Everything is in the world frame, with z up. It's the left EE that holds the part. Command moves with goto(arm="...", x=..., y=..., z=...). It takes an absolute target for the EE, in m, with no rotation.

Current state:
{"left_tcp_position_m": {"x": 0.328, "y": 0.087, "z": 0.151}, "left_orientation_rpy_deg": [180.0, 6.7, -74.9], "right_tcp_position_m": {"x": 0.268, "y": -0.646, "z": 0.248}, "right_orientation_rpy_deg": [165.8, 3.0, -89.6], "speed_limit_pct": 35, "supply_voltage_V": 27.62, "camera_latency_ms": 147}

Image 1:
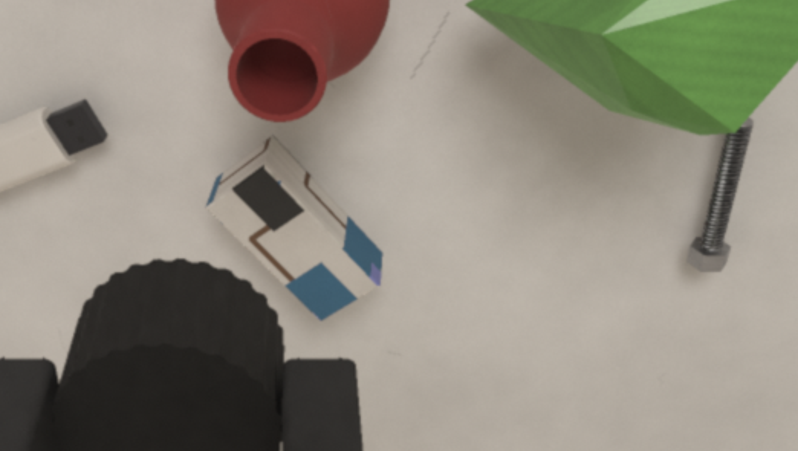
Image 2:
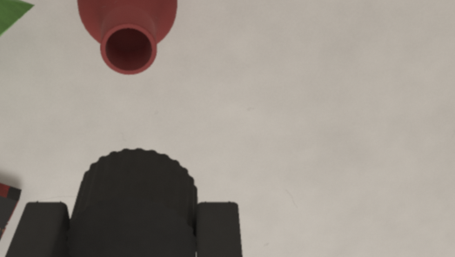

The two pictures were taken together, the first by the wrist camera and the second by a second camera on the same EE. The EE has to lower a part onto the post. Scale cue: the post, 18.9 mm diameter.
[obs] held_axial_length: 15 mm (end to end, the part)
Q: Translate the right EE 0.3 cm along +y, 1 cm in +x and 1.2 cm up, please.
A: goto(arm="right", x=0.278, y=-0.643, z=0.260)
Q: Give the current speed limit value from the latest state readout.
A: 35%
